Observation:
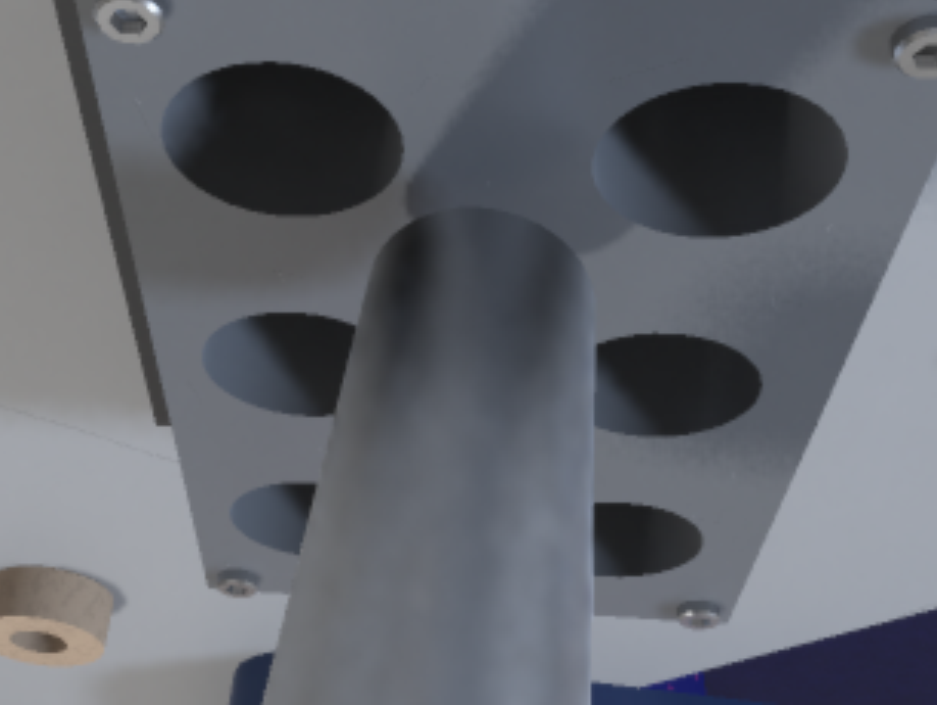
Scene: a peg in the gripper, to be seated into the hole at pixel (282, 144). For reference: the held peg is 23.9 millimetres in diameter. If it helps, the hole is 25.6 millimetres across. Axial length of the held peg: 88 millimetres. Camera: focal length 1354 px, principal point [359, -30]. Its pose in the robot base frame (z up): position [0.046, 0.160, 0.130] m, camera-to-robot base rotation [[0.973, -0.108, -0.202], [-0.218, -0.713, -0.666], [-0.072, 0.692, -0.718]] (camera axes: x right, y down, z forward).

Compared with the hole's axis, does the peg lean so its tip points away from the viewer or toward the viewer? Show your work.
If it were straight, the peg would be seen about 58° from end-on
It's seen about 39° from end-on
Its tail end leans 58 - 39 = 19° toward the viewer, so its tip points away from the viewer
So: away
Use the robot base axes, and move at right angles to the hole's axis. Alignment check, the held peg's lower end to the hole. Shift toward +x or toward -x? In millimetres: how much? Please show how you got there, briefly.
Move to the right ≈ -22.0 mm, along [0.97, -0.25, 0.00]
Move away from the viewer ≈ -11.2 mm, along [-0.25, -0.97, 0.00]
x: -22.0 × 0.97 + -11.2 × -0.25 = -18.5 mm
So: -x, 18.5 mm
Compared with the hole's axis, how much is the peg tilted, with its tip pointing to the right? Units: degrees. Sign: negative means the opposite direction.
6
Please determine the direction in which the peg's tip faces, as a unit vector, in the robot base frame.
[0.03, -0.32, -0.95]
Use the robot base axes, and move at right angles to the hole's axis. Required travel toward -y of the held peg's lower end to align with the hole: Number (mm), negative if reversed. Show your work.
Move to the right ≈ -22.0 mm, along [0.97, -0.25, 0.00]
Move away from the viewer ≈ -11.2 mm, along [-0.25, -0.97, 0.00]
y: -22.0 × -0.25 + -11.2 × -0.97 = 16.4 mm
So: -16.4
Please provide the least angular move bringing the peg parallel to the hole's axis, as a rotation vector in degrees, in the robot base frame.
[19, 2, 0]
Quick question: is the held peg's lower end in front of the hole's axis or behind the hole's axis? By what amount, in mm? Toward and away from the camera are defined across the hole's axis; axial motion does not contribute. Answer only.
behind, 11.2 mm
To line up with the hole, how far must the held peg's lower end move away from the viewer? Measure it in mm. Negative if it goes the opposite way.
-11.2
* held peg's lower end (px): [480, 301]
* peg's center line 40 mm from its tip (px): [437, 629]
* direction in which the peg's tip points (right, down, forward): [0.16, -0.43, 0.89]
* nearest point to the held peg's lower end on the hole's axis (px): [270, 222]
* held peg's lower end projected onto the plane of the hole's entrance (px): [481, 223]
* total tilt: 19°
